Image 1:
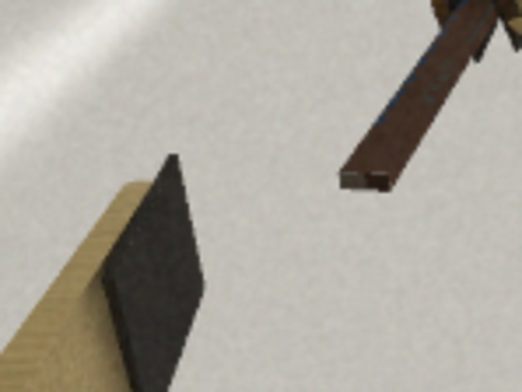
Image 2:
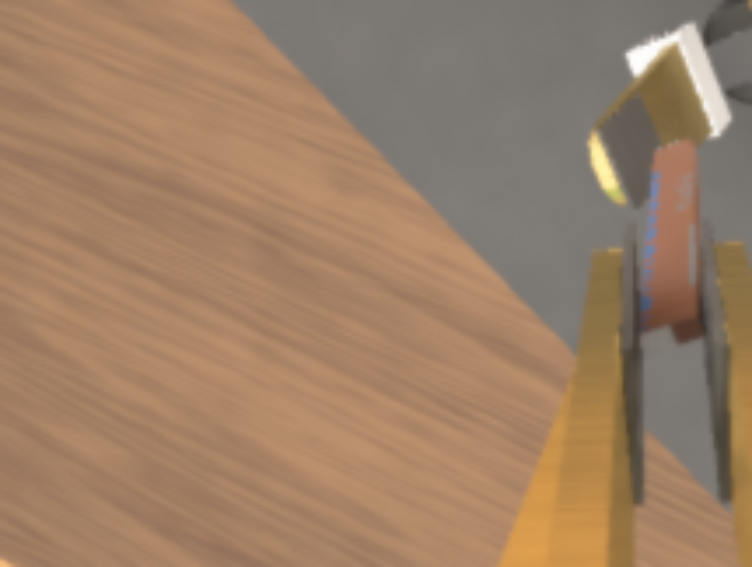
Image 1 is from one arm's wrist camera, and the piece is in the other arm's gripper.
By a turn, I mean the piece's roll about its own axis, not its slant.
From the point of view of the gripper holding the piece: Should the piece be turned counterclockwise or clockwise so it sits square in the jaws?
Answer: clockwise
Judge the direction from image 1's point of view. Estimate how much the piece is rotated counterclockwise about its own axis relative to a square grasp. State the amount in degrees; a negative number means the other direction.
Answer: -19
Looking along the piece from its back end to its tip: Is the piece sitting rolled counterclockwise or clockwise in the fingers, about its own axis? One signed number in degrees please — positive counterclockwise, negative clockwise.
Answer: 19
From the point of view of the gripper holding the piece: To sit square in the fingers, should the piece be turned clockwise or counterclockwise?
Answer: clockwise
